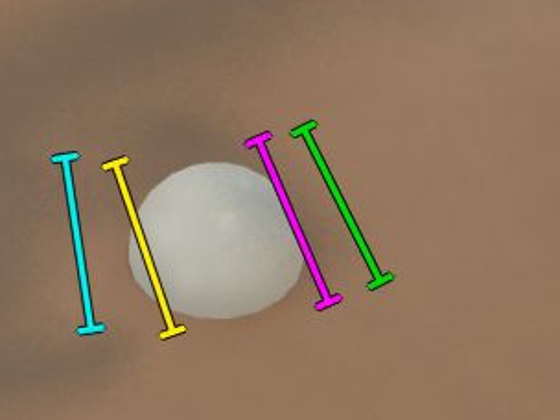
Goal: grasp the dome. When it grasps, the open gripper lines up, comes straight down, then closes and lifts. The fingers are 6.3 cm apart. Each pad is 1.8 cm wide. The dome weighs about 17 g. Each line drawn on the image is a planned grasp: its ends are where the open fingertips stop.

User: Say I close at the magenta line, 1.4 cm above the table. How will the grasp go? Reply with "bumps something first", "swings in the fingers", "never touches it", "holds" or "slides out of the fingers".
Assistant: slides out of the fingers
